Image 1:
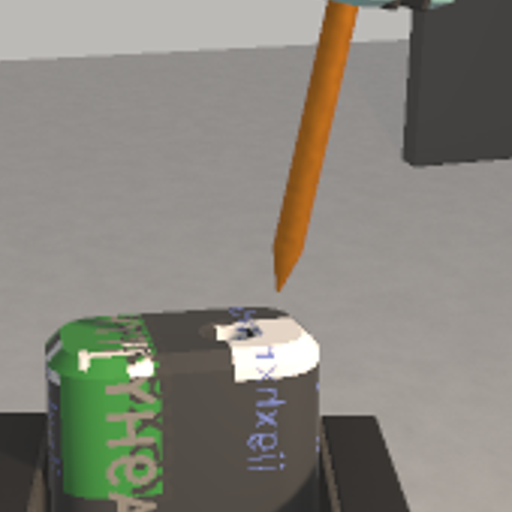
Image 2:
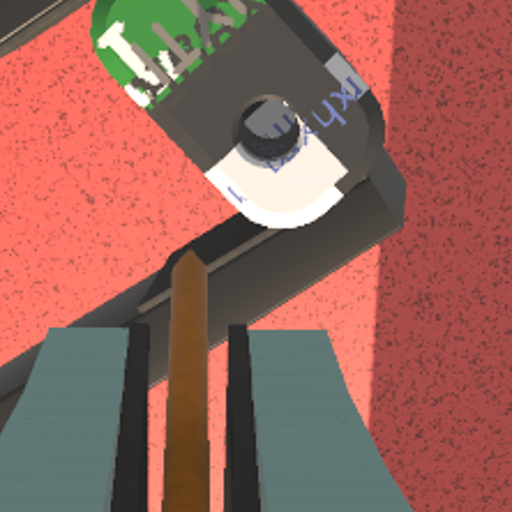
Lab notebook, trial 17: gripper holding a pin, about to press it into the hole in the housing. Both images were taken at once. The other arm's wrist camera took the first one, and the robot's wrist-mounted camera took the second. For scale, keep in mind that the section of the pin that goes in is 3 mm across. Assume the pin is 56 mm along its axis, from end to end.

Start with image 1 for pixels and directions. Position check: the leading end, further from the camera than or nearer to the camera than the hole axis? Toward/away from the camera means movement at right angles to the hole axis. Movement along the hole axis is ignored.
nearer
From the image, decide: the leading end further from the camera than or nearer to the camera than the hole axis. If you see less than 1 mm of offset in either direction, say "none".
nearer
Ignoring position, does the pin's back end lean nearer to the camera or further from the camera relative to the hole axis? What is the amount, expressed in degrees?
4° nearer
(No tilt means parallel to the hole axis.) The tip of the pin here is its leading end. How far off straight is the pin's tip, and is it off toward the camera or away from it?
4°, away from the camera
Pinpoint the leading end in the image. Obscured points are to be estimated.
(278, 291)
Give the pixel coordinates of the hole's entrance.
(229, 330)
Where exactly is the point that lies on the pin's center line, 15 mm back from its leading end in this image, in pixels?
(310, 147)
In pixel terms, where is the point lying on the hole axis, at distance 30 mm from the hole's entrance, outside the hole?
(226, 58)
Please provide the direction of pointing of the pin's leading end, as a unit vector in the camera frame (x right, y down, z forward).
[-0.19, 0.95, 0.24]
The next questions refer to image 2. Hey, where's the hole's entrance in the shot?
(268, 131)
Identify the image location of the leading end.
(190, 252)
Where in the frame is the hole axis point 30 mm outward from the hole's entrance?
(265, 180)
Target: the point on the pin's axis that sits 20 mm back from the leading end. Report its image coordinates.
(188, 360)
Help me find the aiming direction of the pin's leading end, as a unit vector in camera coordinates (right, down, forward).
[-0.04, -0.36, 0.93]
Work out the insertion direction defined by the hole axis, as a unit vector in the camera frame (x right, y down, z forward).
[0.01, -0.15, 0.99]
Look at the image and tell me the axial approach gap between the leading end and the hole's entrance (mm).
7.8
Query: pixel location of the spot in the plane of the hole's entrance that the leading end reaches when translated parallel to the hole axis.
(195, 235)
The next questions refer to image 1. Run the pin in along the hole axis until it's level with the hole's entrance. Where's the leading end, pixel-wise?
(278, 366)
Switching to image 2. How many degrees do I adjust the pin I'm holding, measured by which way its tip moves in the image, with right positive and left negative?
3°
